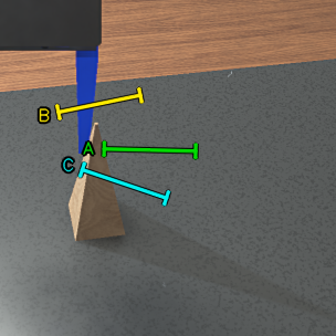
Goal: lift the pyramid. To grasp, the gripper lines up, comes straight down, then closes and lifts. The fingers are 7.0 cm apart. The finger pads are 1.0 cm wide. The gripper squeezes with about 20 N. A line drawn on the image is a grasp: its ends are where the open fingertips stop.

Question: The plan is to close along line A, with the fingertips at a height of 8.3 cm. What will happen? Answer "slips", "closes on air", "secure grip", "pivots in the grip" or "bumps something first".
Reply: bumps something first
